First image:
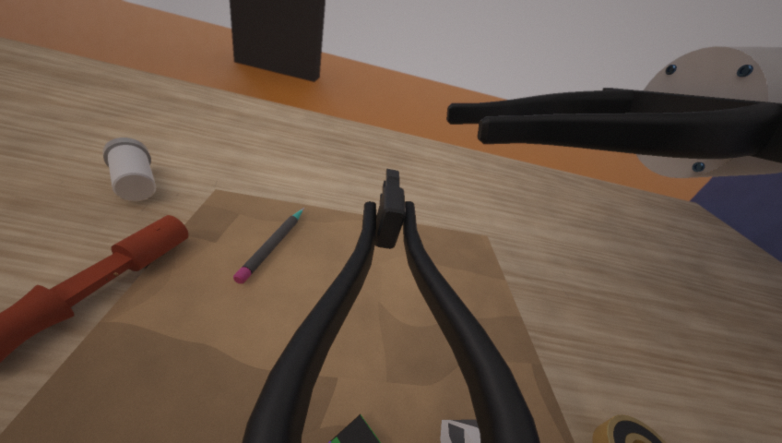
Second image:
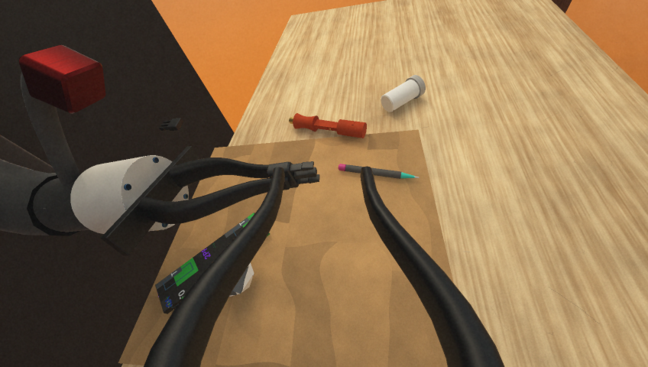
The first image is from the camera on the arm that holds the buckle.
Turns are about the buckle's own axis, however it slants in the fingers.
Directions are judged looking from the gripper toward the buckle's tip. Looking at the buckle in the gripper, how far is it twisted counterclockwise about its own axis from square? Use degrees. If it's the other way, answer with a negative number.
-13
